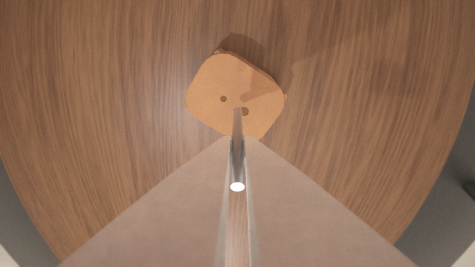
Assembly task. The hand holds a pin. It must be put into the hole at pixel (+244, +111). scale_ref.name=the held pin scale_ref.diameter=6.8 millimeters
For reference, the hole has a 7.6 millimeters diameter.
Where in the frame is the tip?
(237, 111)
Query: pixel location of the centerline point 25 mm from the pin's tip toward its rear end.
(237, 131)
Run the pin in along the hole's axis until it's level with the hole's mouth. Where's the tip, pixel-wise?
(237, 104)
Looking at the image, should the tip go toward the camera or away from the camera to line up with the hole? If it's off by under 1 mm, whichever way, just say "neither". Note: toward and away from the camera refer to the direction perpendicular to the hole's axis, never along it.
Away
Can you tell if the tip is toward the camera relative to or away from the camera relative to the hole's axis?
Toward
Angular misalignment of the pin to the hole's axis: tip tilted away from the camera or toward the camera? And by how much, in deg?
Toward, 12.6°
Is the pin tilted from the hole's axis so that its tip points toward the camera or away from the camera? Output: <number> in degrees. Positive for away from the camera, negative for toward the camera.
-12.6
